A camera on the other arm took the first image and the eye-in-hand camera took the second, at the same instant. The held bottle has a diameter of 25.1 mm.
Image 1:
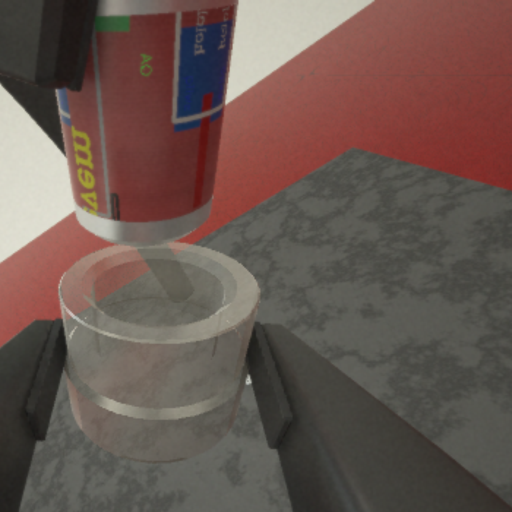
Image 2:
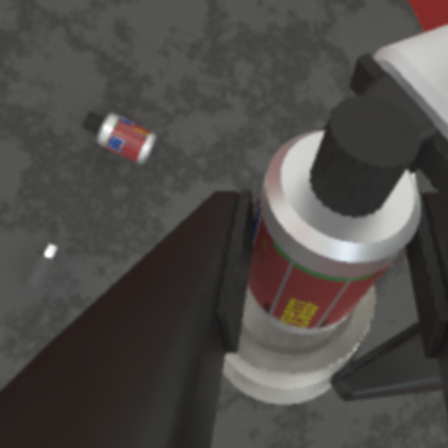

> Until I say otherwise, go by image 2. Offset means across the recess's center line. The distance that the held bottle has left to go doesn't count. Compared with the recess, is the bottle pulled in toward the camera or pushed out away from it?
Pulled in
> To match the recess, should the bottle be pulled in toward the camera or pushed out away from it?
Pushed out
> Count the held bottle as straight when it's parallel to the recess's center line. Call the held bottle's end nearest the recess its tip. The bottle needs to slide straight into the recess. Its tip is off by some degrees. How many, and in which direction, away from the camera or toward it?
4 degrees, toward the camera.
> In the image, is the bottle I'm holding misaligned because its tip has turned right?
No
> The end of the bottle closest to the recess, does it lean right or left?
It leans left.
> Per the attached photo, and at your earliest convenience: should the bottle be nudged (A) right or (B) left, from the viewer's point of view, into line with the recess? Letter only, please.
B
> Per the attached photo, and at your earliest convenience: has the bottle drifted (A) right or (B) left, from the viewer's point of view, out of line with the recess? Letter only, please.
A
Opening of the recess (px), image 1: (157, 280)
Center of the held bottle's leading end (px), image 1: (142, 216)
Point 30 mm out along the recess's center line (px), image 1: (164, 110)
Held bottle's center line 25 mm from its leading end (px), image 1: (140, 45)
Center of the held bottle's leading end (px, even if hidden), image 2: (299, 281)
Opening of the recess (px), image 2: (291, 288)
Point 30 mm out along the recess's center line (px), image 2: (303, 230)
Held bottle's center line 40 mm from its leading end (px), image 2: (356, 168)
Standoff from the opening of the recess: 12.9 mm
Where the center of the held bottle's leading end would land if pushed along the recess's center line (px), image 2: (295, 301)
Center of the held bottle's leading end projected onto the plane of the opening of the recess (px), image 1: (142, 277)
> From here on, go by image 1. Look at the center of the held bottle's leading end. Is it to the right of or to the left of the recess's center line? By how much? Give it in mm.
Left, 3.3 mm
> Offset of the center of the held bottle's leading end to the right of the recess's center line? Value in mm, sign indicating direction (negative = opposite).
-3.3
